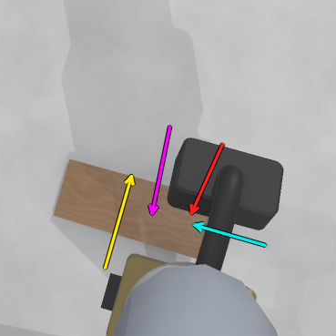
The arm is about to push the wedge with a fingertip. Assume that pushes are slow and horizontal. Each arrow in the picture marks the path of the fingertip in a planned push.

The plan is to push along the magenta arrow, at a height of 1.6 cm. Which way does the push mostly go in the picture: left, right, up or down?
down

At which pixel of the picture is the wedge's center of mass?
(151, 213)

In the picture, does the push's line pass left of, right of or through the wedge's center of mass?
Through it

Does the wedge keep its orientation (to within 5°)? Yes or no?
Yes
